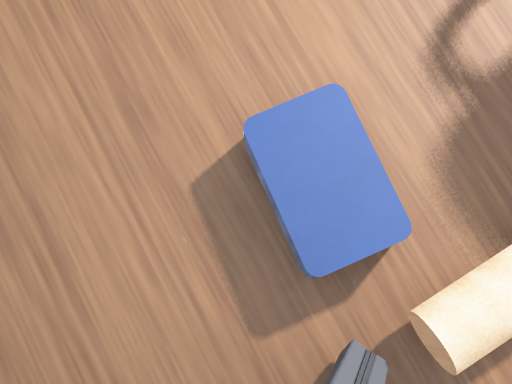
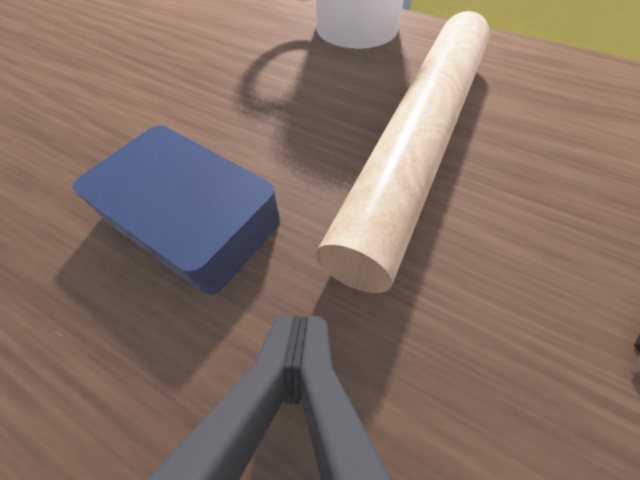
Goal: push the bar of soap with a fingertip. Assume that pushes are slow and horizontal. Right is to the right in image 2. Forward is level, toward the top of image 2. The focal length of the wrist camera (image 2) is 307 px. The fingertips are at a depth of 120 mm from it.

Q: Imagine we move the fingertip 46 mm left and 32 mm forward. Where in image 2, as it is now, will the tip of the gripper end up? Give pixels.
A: [199, 260]

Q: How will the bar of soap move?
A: It slides, and turns clockwise by about 10° (seen from above).
